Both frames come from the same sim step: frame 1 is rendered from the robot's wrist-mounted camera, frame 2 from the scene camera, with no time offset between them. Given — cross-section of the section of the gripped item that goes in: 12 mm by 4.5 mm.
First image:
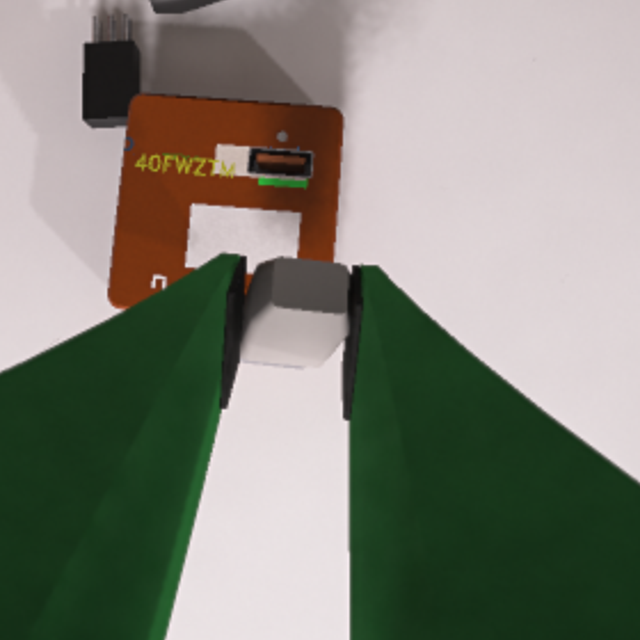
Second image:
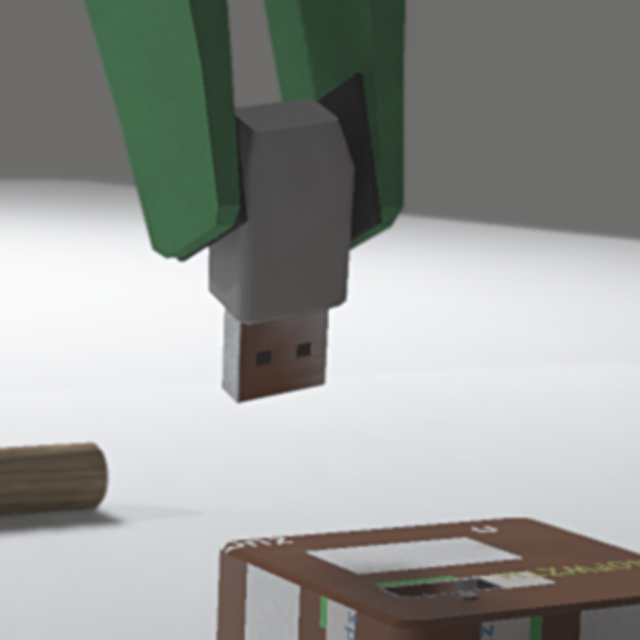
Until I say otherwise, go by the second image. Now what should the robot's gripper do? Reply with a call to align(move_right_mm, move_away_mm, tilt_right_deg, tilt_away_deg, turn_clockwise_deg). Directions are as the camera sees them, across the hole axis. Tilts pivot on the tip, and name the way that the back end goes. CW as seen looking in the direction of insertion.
align(20.0, -31.5, -1, 21, 0)
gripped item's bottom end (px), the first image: [271, 354]
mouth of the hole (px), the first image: [280, 162]
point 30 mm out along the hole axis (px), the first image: [275, 130]
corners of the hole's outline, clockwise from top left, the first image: [250, 148], [312, 152], [310, 177], [248, 172]
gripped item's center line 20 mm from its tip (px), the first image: [291, 319]
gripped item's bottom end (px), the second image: [273, 387]
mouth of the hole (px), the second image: [441, 588]
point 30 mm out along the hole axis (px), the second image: [453, 311]
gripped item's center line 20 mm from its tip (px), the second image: [279, 237]
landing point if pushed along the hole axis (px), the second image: [268, 526]
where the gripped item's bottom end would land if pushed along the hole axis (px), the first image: [274, 350]
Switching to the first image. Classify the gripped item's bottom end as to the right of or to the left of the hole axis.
left
